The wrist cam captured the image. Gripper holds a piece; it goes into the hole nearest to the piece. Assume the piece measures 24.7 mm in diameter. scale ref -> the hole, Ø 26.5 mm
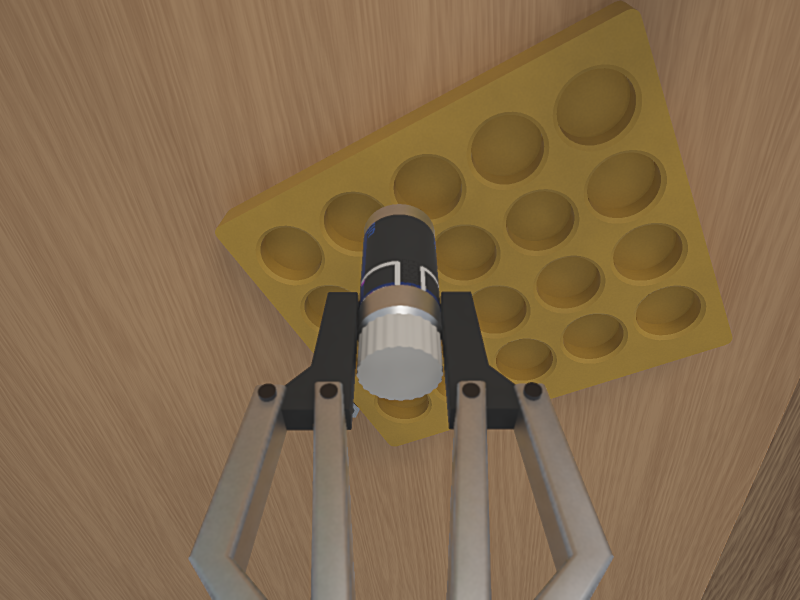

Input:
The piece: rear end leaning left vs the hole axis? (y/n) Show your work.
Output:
Leading end at [399, 230]
50 mm back along its center line: [399, 334]
If it were straight, that would be at [386, 317]
The difference has a component of 15.0 px right
At about 3.5 px/mm, that's 15.0 / 3.5 = 4.3 mm
Its rear end leans asin(4.3 / 50) = 5° that way, so its leading end points left
Answer: No
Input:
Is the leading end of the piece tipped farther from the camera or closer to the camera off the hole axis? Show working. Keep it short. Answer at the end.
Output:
If it were straight, the piece would be seen about 29° from end-on
It's seen about 37° from end-on
Its rear end leans 37 - 29 = 8° farther from the camera, so its leading end points closer to the camera
Answer: Closer
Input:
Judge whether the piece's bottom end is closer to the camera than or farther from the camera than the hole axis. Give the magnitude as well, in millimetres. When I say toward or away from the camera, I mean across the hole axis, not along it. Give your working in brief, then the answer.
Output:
Leading end at [399, 230], hole at [427, 190]
Gap along the axis ≈ 25.0 mm
Pushed straight in, it lands at [403, 198]
Its miss has a component of 10.3 px farther from the camera
Scale that way ≈ 2.38 px/mm
Offset = 10.3 / 2.38 = 4.3 mm
Answer: Farther, 4.3 mm
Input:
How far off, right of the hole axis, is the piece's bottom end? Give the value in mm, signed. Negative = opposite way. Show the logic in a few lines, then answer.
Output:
Leading end at [399, 230], hole at [427, 190]
Gap along the axis ≈ 25.0 mm
Pushed straight in, it lands at [403, 198]
Its miss has a component of 22.7 px left
Scale that way ≈ 2.59 px/mm
Offset = 22.7 / 2.59 = 8.8 mm
Answer: -8.8
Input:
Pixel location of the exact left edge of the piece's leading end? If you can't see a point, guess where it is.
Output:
[370, 228]
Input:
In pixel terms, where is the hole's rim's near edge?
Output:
[431, 158]
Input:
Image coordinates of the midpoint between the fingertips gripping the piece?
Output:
[399, 302]
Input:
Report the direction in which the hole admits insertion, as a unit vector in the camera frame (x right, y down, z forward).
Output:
[0.07, -0.60, 0.80]
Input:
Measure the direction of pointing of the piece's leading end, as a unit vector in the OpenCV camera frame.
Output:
[0.00, -0.70, 0.71]
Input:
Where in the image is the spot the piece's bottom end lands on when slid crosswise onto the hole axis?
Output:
[425, 222]
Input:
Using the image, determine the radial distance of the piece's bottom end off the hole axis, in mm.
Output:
9.8 mm
